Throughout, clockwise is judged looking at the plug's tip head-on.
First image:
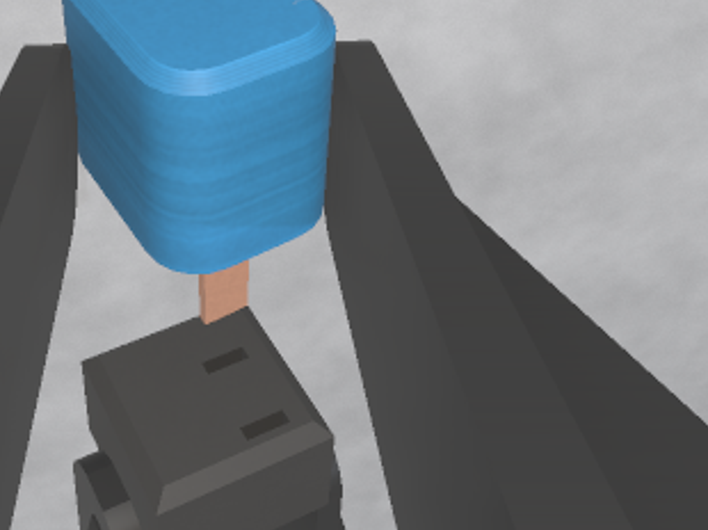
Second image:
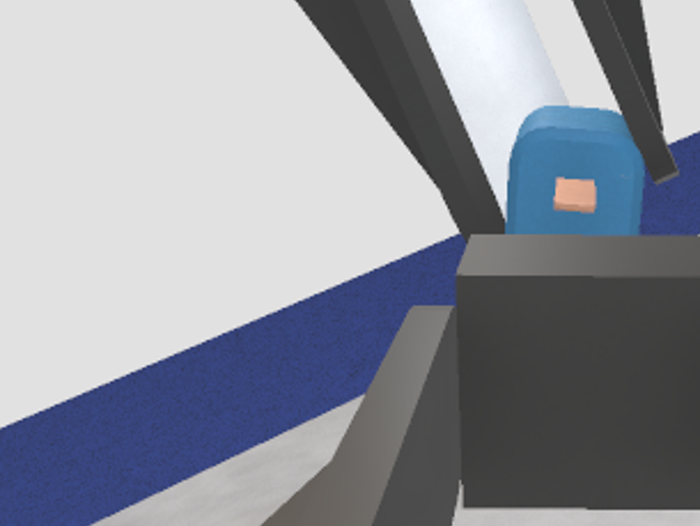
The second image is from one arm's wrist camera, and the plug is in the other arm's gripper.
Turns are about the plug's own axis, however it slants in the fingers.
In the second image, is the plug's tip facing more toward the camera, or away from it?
toward
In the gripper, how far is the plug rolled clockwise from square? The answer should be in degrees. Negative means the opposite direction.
29
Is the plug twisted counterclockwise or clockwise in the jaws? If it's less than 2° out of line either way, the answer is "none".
clockwise
